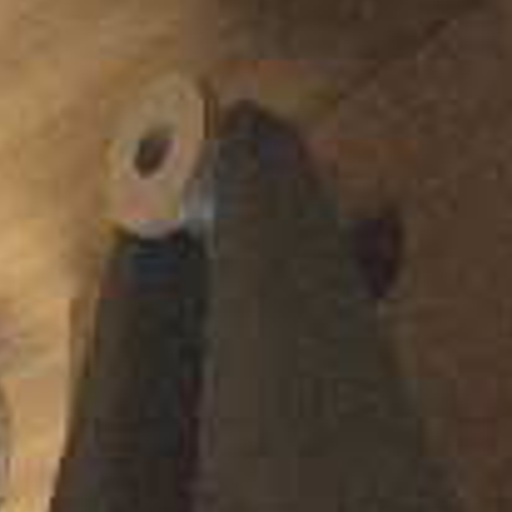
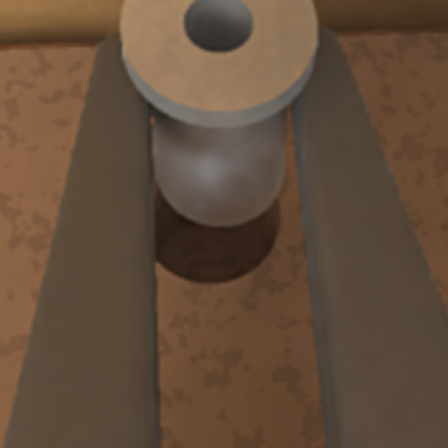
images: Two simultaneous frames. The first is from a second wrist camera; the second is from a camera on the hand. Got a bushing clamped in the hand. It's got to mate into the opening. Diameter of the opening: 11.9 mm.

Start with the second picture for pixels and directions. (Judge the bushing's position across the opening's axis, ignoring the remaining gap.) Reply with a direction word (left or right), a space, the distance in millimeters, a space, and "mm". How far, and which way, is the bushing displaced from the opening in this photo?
right 1.0 mm
